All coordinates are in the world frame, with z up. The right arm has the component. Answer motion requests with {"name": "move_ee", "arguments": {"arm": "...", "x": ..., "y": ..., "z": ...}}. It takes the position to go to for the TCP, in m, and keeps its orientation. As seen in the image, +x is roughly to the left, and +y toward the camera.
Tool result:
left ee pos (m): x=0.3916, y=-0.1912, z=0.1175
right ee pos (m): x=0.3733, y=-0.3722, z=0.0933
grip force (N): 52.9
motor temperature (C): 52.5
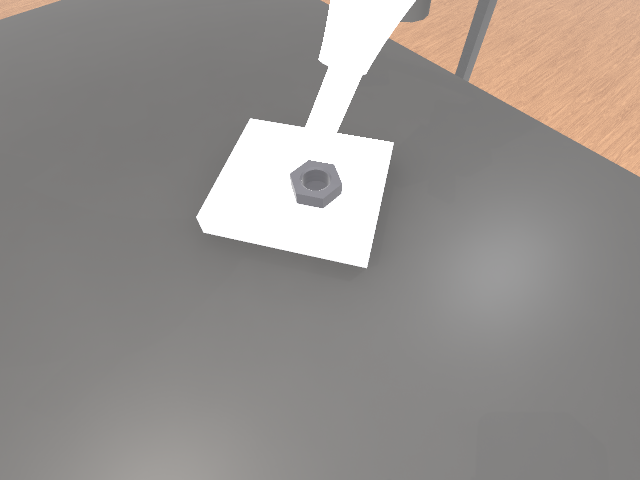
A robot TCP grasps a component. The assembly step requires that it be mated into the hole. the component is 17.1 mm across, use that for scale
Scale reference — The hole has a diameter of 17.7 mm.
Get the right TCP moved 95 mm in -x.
{"name": "move_ee", "arguments": {"arm": "right", "x": 0.2783, "y": -0.3722, "z": 0.0933}}

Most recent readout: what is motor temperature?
52.5 C
